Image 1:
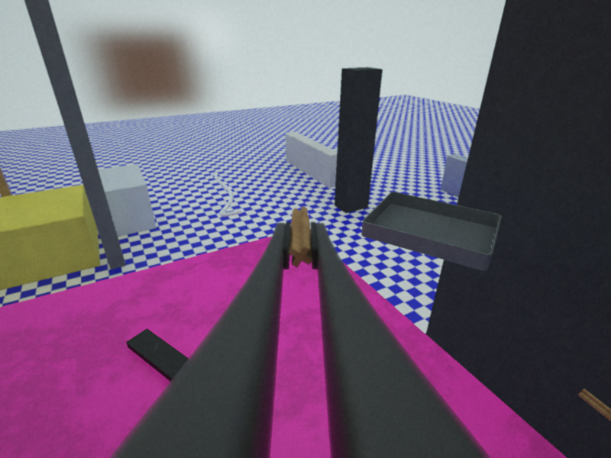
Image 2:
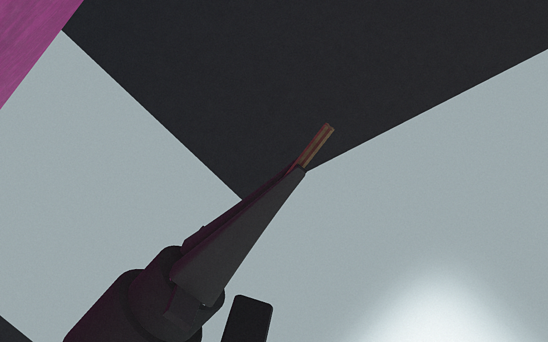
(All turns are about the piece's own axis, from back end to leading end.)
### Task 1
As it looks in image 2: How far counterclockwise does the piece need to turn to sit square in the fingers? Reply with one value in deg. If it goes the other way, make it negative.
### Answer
-31
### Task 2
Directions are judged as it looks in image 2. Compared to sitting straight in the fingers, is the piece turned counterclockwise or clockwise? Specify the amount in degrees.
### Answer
counterclockwise, 31 degrees
